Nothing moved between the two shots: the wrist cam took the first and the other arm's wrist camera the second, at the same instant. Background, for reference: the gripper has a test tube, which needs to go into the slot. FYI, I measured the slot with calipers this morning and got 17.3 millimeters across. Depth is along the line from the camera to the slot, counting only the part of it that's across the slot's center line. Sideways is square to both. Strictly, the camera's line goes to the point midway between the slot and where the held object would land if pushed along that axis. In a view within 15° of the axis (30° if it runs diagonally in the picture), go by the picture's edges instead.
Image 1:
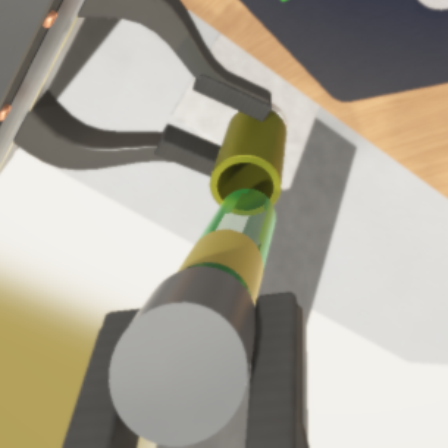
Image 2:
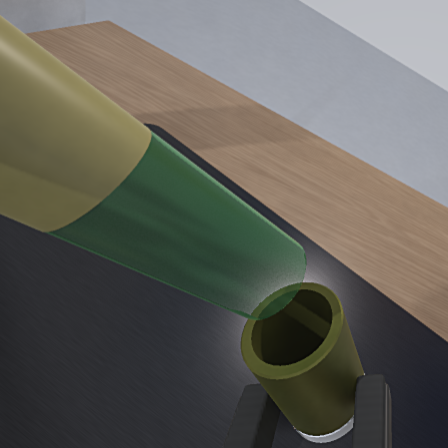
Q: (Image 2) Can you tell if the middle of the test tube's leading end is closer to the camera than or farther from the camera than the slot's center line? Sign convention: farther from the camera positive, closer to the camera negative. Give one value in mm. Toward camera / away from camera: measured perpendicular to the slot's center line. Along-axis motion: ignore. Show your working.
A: Image 2: tip at (274, 278), slot at (292, 324)
Image 1: tip at (246, 217), slot at (245, 186)
Let g be the gap along the axis, d the offset away from image 2's camera, and s the offset to the right in image 2
s ≈ 0.7 mm
In image 2 it looks 9.4 mm out along the axis: 0.59 g + 0.81 d - 0.01 s = 9.4
In image 1 it looks 7.9 mm out along the axis: 0.59 g - 0.21 d + 0.78 s = 7.9
Solving: g = 13.2 mm, d = 2.0 mm
Answer: 2.0
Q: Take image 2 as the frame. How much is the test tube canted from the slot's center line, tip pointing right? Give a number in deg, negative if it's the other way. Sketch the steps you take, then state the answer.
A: Tip at (274, 278)
30 mm back along its center line: (132, 195)
If it were straight, that would be at (211, 153)
The difference has a component of 90.9 px left
At about 8.24 px/mm, that's 90.9 / 8.24 = 11.0 mm
Its back end leans asin(11.0 / 30) = 22° that way, so its tip points right
Answer: 22
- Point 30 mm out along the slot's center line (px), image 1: (229, 260)
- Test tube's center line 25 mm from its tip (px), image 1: (232, 250)
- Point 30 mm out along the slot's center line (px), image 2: (242, 226)
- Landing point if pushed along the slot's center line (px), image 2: (292, 315)
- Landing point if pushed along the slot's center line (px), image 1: (252, 188)
